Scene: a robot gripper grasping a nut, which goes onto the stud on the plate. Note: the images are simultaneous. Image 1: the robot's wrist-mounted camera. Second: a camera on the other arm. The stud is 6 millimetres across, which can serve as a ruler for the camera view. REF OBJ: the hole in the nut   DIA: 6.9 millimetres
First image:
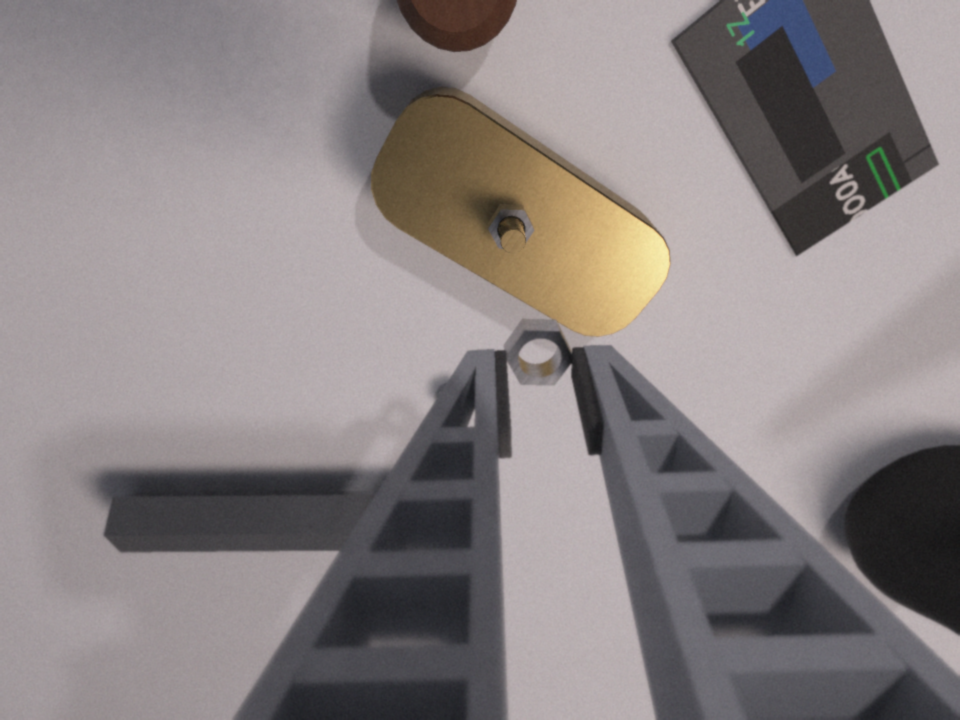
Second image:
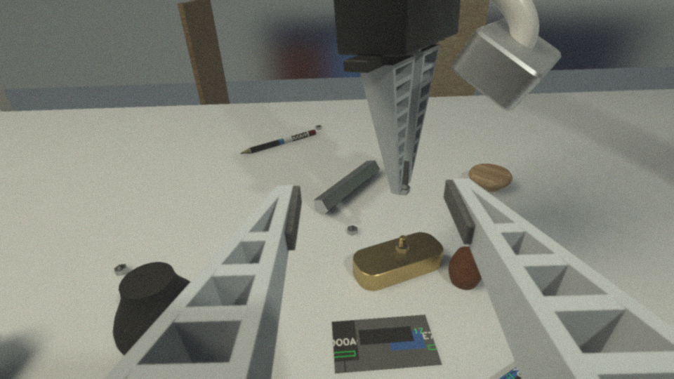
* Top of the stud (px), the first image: x=513, y=241
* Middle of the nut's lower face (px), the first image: x=536, y=345
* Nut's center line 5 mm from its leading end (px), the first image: x=539, y=358
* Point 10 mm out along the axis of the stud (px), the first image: x=515, y=256
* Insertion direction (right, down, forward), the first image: [-0.01, -0.50, 0.87]
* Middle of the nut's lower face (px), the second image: x=402, y=191
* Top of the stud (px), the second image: x=403, y=237
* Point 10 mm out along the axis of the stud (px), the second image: x=404, y=227
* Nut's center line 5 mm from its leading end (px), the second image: x=403, y=186
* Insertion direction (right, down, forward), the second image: [0.03, 0.86, 0.52]
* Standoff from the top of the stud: 43.9 mm
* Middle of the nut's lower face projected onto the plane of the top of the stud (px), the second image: x=399, y=236
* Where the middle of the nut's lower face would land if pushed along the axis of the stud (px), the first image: x=519, y=254

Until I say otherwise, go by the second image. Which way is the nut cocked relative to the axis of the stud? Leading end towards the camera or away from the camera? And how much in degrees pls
2° away

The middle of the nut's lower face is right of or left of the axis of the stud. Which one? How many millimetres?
3.4 mm left

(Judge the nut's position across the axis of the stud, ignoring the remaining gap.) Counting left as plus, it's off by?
3.4 mm
